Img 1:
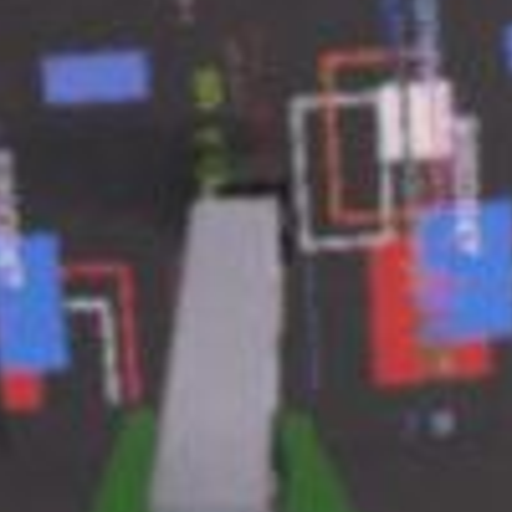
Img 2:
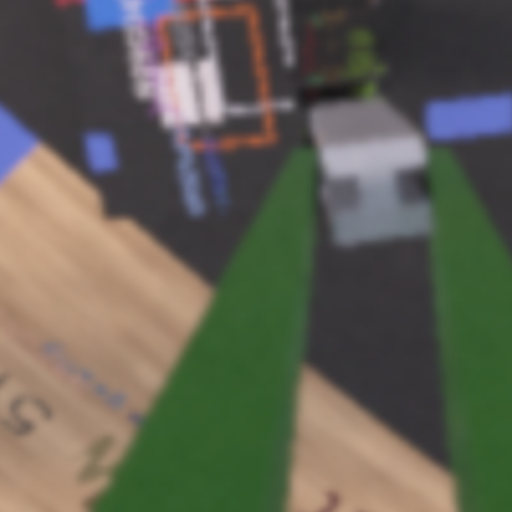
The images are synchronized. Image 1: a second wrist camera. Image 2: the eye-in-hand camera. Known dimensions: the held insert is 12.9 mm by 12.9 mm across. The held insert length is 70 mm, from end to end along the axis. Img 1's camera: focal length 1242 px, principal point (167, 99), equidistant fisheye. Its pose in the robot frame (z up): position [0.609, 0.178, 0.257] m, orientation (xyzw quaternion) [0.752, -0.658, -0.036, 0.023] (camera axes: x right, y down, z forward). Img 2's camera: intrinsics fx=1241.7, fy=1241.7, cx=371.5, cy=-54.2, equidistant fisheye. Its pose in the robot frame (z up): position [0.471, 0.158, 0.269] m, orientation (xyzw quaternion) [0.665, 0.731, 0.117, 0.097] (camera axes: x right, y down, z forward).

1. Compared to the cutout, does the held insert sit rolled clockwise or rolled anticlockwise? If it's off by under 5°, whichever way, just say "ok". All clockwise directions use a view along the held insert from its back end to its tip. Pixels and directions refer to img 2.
ok

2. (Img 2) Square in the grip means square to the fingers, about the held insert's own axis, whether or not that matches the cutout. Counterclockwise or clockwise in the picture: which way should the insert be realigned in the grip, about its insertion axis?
clockwise

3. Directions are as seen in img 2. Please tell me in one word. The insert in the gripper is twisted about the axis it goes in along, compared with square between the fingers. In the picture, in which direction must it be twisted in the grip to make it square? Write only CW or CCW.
CW

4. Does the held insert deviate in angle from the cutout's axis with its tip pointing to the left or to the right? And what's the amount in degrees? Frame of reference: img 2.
3° left

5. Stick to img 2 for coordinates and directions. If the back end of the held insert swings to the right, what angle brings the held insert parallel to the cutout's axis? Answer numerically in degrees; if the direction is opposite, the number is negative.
-3

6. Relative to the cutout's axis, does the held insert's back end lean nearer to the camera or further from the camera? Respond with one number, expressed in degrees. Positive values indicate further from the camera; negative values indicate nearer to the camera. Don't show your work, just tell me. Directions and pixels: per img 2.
-21
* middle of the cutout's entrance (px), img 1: (254, 221)
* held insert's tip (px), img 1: (237, 233)
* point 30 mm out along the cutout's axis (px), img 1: (263, 258)
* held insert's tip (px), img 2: (350, 136)
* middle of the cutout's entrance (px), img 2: (334, 116)
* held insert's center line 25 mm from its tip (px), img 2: (358, 151)
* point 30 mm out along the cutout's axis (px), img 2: (332, 190)
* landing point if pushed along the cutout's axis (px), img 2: (350, 114)
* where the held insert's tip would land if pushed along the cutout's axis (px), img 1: (235, 222)

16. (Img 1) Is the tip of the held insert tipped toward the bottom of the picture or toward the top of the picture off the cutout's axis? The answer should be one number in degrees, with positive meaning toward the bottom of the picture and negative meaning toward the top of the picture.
-20

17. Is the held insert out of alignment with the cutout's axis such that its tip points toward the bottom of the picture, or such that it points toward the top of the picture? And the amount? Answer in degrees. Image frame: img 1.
20° up
